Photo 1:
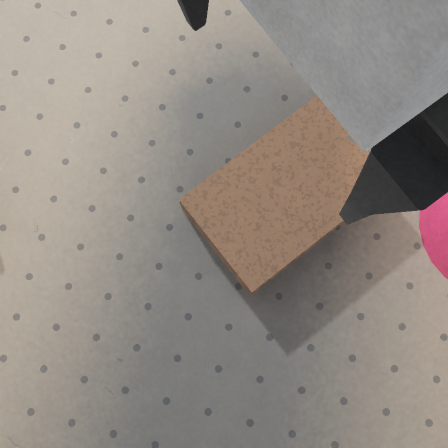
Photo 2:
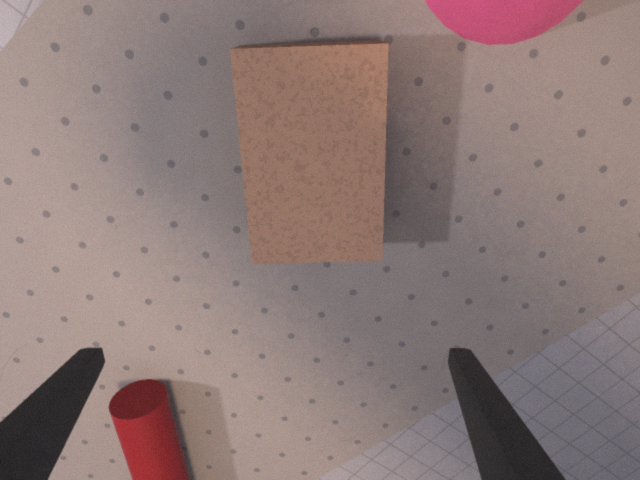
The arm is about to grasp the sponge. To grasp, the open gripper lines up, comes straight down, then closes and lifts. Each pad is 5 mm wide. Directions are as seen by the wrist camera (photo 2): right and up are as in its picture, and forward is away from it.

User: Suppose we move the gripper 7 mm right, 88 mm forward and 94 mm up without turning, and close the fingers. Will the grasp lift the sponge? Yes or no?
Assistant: Yes

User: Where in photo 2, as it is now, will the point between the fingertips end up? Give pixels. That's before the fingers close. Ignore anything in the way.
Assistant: (313, 74)

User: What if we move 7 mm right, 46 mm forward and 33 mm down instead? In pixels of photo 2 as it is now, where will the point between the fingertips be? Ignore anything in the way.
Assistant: (310, 423)

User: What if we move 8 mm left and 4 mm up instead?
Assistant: (240, 338)

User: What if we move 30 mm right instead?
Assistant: (410, 354)

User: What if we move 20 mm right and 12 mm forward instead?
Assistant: (359, 343)

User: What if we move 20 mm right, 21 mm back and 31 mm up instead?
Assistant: (374, 213)

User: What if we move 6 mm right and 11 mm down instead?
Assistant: (304, 405)

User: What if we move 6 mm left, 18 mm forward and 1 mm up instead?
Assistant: (259, 334)

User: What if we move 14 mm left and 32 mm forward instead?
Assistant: (238, 328)
